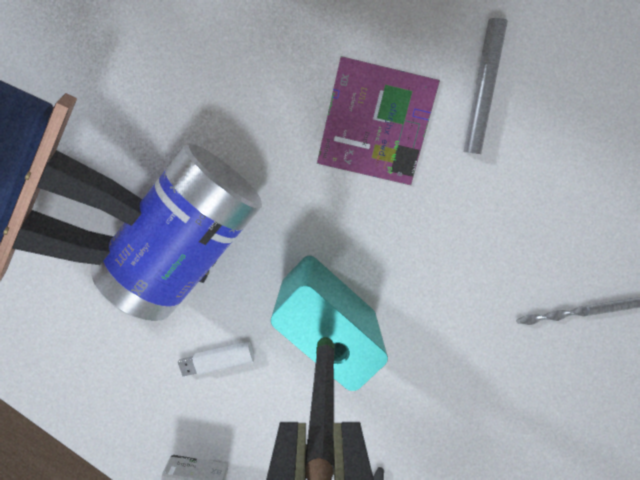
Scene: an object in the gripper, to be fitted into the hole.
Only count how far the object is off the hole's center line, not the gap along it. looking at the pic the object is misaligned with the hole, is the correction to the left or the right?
to the right

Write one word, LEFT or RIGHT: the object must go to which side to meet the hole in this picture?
RIGHT

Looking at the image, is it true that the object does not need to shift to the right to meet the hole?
No

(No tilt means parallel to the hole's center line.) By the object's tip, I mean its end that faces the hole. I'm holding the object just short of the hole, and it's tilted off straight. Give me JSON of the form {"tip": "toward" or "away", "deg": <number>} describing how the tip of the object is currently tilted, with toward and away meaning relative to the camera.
{"tip": "away", "deg": 8}

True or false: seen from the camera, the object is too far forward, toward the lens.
True

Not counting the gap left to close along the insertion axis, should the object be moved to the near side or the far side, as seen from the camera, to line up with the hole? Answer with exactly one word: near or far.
far
